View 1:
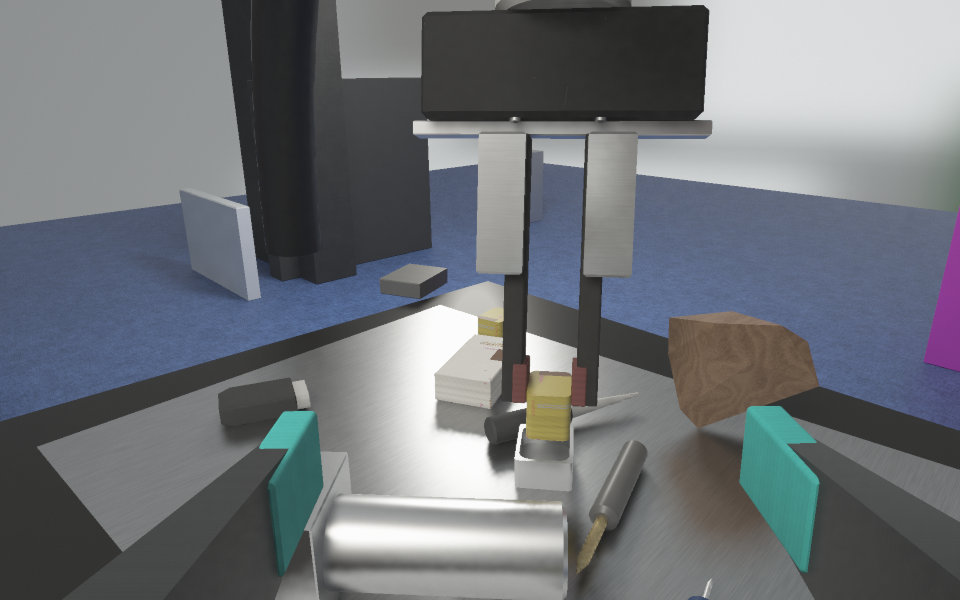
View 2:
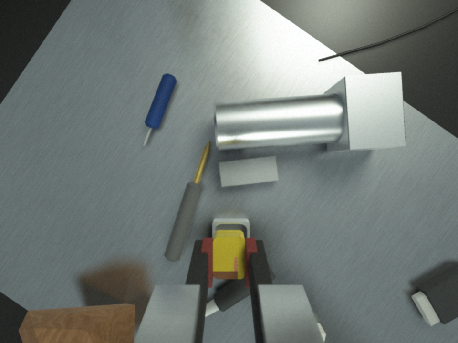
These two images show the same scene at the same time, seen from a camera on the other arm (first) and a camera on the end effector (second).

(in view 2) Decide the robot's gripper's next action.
Move the gripped part 1.3 mm right. Then guide it straight in.
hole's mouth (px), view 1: (545, 442)
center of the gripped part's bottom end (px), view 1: (548, 426)
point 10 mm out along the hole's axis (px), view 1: (545, 422)
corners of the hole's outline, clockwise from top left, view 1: (523, 425), (570, 428), (569, 461), (518, 458)
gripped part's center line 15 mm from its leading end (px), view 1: (549, 395)
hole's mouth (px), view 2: (230, 244)
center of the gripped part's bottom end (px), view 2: (229, 248)
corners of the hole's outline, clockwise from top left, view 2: (214, 224), (247, 224), (247, 265), (214, 265)
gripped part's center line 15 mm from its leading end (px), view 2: (229, 255)
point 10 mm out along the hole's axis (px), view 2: (231, 248)
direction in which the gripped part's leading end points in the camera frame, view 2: [0.00, -0.02, 1.00]
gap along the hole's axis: 8.1 mm
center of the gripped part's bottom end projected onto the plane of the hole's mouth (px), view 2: (228, 245)
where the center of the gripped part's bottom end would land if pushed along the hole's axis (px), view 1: (548, 441)
